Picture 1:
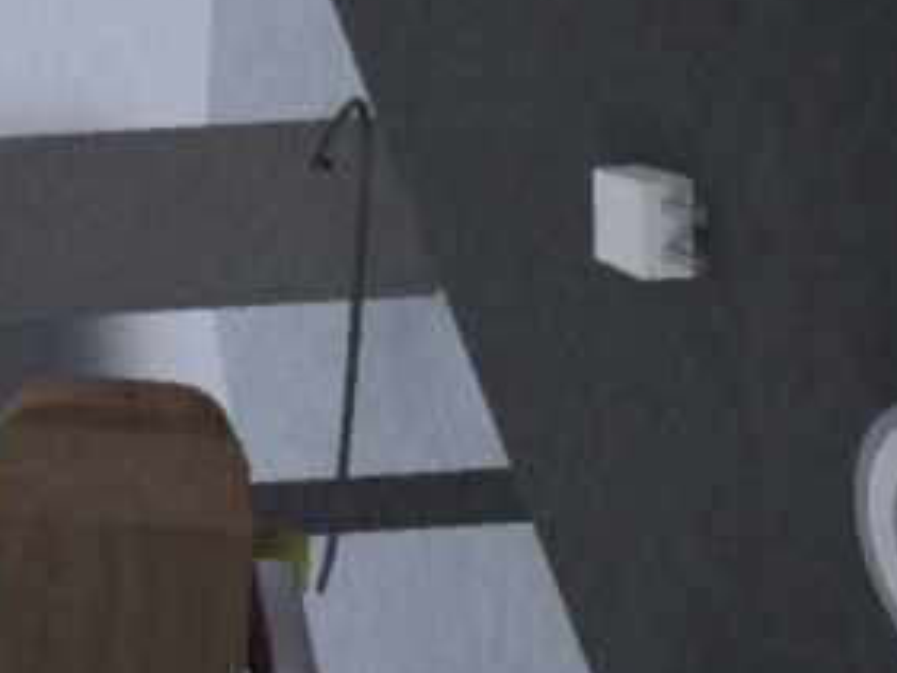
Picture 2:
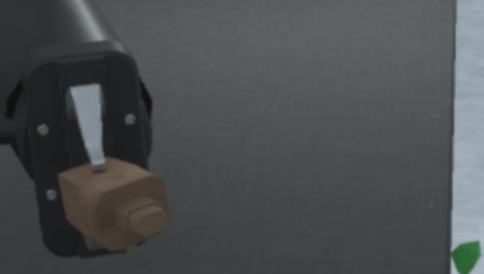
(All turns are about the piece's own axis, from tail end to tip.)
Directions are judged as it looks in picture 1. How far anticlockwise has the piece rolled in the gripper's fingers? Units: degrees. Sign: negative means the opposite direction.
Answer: -5
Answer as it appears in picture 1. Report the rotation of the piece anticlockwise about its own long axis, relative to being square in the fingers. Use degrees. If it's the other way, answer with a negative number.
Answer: -5
